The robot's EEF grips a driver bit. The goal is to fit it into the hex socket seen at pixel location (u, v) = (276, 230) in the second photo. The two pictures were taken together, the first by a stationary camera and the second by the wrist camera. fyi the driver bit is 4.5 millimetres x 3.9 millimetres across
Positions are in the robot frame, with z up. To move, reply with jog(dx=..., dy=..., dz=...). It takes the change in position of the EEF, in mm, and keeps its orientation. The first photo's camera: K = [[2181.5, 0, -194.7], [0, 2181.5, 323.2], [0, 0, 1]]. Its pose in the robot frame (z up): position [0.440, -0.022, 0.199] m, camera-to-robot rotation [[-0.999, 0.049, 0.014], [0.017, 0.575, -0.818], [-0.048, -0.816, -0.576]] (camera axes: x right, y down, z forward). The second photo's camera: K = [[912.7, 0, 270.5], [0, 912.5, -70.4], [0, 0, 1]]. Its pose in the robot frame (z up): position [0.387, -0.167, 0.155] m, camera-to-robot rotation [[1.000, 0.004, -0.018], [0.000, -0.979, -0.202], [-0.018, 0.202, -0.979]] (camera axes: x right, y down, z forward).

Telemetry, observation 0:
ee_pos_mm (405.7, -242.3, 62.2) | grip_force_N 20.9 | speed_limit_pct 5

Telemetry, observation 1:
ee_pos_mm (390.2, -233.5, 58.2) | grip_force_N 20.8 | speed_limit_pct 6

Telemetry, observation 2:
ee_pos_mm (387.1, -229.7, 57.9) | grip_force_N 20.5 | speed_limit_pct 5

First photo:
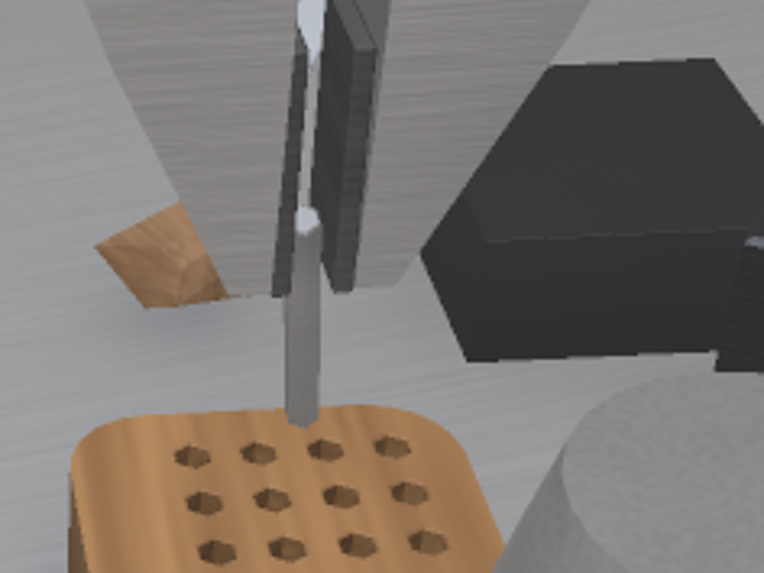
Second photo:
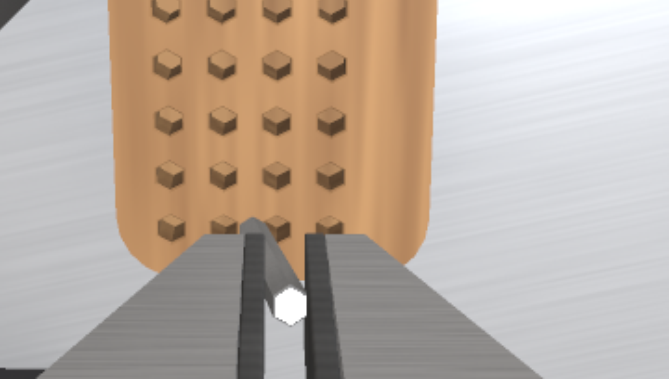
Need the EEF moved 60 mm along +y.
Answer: jog(dx=0.0, dy=60.0, dz=0.0)

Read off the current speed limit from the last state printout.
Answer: 5%

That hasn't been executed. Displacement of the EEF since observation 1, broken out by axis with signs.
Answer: (-3.1, 3.8, -0.3)
